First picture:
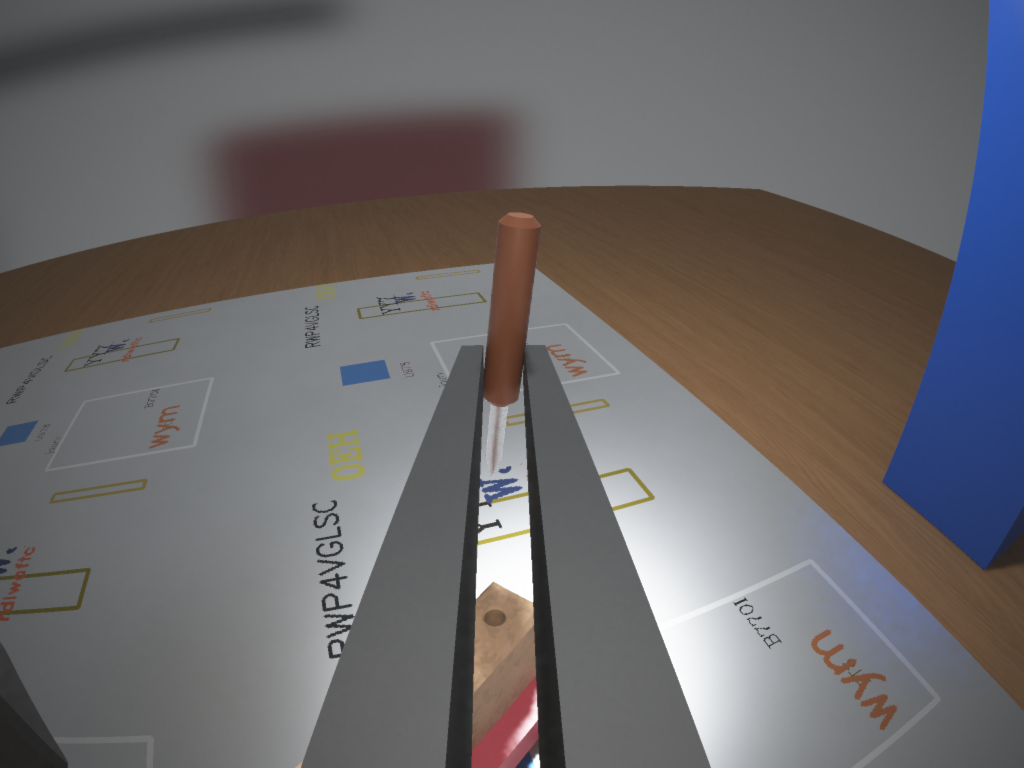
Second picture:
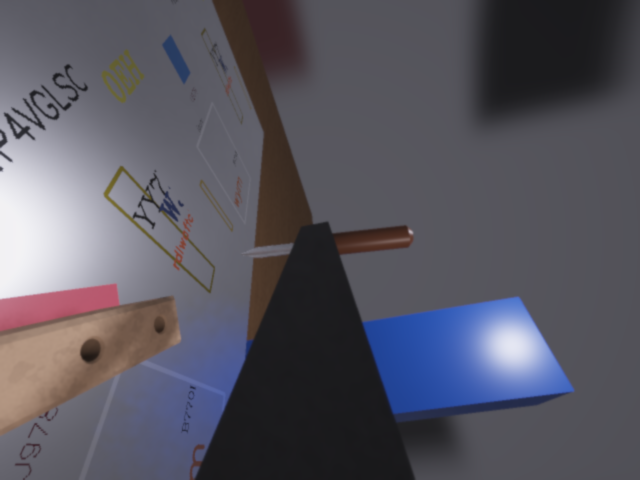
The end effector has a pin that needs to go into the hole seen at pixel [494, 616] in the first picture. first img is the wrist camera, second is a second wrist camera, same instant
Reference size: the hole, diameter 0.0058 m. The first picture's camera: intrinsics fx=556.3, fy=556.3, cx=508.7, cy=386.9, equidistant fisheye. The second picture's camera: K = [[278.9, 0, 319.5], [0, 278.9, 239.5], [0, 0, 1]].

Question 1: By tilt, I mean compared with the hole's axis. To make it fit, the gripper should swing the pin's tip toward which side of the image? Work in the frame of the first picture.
Right

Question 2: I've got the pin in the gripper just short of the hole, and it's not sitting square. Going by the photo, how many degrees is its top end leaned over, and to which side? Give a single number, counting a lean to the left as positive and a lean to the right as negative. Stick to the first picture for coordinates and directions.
-6°

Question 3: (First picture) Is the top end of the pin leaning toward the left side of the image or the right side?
Right side

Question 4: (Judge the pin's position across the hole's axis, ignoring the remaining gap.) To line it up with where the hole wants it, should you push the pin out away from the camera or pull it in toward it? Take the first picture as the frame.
Pull in

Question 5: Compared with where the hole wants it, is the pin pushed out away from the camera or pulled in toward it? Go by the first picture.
Pushed out

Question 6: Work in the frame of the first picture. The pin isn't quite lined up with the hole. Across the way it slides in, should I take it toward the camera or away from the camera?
toward
